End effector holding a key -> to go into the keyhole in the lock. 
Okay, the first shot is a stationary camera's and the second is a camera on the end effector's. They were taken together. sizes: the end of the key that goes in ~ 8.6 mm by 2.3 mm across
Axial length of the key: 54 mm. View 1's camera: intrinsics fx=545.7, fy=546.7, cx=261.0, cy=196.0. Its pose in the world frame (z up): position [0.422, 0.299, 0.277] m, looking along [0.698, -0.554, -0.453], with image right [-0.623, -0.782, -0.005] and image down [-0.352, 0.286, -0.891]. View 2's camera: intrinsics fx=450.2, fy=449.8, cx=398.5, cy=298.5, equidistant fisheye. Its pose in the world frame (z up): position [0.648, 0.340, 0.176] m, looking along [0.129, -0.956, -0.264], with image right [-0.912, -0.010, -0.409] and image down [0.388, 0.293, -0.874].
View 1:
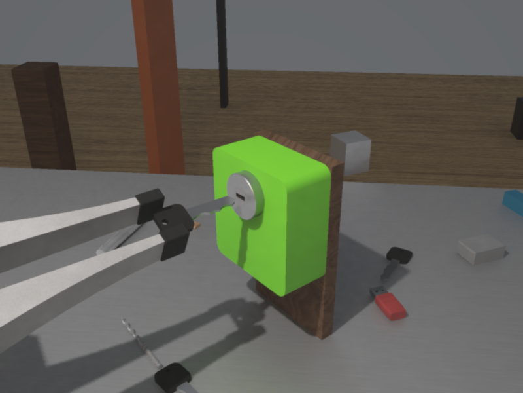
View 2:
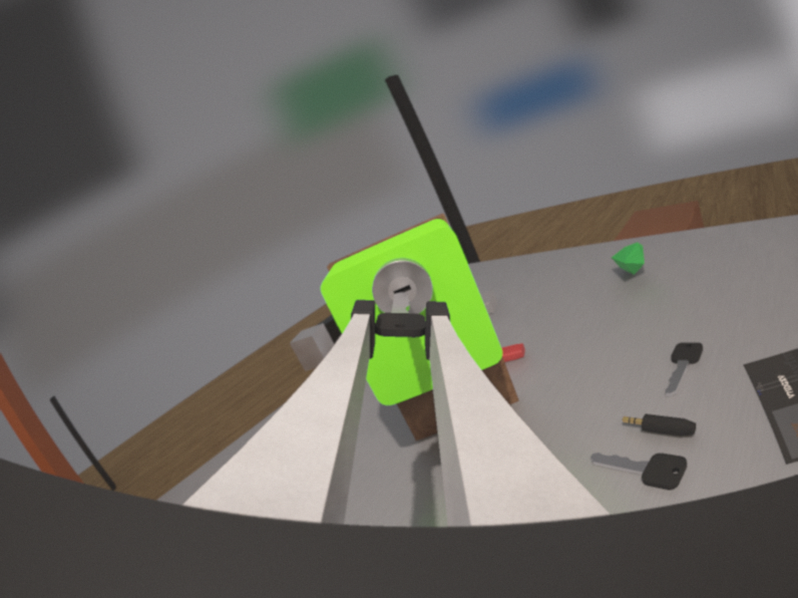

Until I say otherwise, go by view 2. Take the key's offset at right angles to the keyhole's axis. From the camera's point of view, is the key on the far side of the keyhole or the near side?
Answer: The far side
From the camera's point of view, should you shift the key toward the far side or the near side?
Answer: The near side
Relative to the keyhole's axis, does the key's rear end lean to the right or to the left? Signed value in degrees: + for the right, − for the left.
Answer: -1
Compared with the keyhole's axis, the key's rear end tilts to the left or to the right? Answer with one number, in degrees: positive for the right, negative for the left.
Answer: -1
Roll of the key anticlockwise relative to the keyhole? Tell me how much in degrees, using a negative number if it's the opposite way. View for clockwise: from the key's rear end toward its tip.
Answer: -25
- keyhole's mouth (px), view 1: [240, 196]
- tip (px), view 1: [234, 200]
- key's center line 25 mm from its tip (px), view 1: [200, 211]
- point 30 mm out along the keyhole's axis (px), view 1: [201, 211]
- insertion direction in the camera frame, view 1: [0.78, -0.29, 0.55]
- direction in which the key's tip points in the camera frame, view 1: [0.79, -0.27, 0.54]
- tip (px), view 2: [403, 294]
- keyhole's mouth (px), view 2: [402, 290]
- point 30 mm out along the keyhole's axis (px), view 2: [402, 308]
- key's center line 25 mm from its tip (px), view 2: [401, 310]
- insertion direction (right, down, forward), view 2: [0.01, -0.29, 0.96]
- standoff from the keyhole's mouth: 5 mm
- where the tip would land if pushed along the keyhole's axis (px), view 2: [403, 292]
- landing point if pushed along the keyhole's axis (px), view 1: [240, 198]
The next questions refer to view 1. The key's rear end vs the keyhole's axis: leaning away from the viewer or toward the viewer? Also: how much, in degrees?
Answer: 1 degree away
